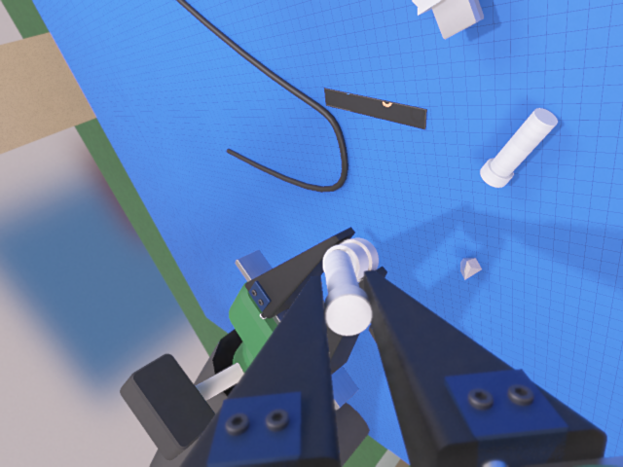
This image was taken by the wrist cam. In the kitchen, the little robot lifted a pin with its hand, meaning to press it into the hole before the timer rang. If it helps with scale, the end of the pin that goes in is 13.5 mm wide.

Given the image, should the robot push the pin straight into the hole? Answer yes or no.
No. Swing the pin's back end 24° up in the image and 24° away from the camera, pivoting on its tip. Shift the pin 2 mm down in the image and 2 mm away from the camera. Then guide it straight in.
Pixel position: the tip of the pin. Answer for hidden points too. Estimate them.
[337, 262]
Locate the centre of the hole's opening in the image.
[340, 265]
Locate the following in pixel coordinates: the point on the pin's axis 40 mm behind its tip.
[346, 302]
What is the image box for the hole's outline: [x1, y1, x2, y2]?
[325, 248, 355, 282]
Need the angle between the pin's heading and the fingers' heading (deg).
0°
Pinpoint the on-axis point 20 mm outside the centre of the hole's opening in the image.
[321, 272]
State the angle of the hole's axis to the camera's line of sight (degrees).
27°
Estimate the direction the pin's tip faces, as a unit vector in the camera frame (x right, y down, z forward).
[-0.03, -0.33, 0.94]
